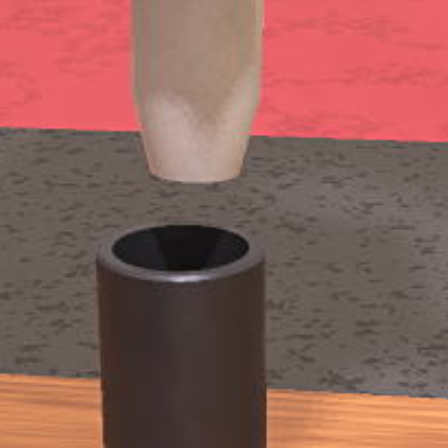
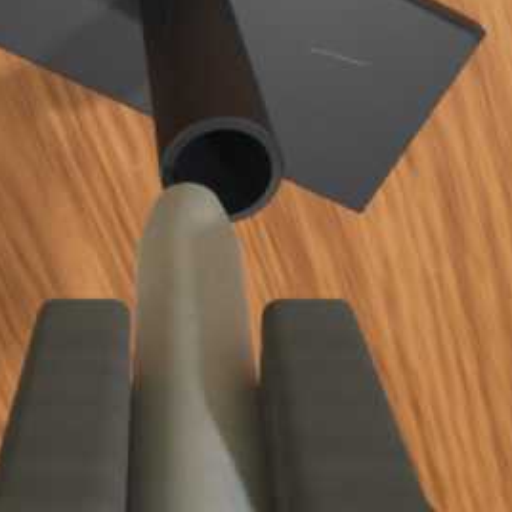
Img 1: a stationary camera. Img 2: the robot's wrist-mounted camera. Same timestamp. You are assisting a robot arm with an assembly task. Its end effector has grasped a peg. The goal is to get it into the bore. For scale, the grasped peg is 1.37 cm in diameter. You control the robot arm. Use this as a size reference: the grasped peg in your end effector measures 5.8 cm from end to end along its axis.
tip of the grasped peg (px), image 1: [195, 171]
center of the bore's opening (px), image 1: [180, 247]
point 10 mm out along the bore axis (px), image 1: [178, 155]
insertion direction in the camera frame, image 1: [0.01, 0.88, 0.48]
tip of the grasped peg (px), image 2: [186, 212]
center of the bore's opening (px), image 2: [222, 173]
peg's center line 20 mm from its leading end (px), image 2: [191, 326]
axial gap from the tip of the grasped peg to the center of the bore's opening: 6.5 mm
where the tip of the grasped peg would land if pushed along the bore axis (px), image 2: [182, 183]
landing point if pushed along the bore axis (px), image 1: [196, 229]
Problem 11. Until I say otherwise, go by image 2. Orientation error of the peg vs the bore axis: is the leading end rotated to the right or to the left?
right
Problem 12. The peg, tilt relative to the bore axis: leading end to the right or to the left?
right
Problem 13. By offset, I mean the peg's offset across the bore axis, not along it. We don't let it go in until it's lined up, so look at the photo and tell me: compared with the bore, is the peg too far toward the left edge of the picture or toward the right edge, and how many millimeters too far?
Toward the left edge, 5.9 mm
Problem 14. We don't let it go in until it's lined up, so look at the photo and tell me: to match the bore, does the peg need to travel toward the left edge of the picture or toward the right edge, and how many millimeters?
Toward the right edge, 5.9 mm
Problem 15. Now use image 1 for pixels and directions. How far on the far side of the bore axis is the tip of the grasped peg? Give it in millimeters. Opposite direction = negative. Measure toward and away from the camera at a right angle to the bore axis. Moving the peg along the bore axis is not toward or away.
+5.7
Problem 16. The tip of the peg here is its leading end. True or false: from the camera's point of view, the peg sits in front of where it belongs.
False
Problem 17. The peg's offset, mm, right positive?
1.7 mm
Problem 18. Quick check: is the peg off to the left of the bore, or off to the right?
It's off to the right.
